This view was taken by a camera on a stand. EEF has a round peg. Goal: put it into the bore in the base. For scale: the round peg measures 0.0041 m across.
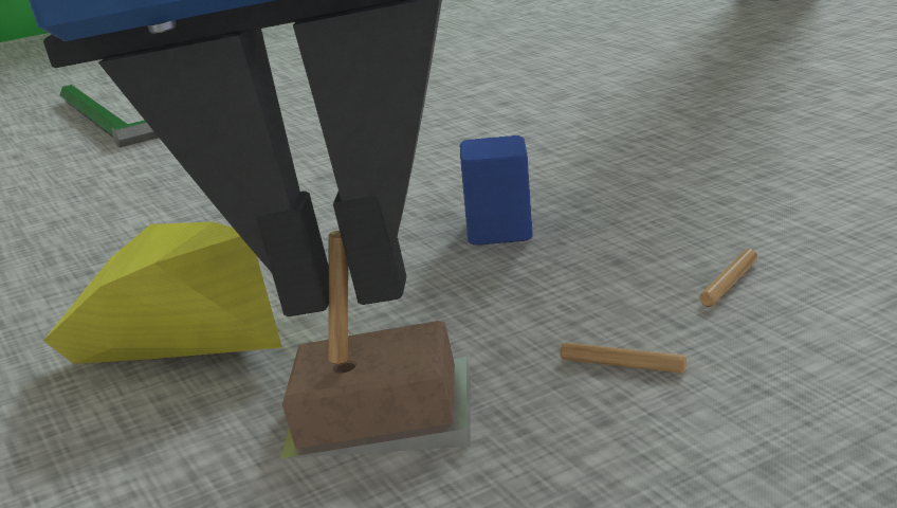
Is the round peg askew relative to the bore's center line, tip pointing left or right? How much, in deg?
left, 14°

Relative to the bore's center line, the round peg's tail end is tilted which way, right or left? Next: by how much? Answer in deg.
right, 14°

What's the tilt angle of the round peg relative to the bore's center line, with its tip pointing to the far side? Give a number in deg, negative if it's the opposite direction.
-3

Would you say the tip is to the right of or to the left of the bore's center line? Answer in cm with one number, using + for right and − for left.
-0.1
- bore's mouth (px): (344, 366)
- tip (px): (338, 361)
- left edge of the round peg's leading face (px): (330, 361)
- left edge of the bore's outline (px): (334, 369)
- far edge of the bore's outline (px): (343, 362)
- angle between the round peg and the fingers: 14°
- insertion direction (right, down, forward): [0.20, 0.89, 0.40]
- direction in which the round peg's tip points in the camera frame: [-0.03, 0.95, 0.31]
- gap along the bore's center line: 0.2 cm
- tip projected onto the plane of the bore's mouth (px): (340, 367)
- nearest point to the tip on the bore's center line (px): (343, 360)
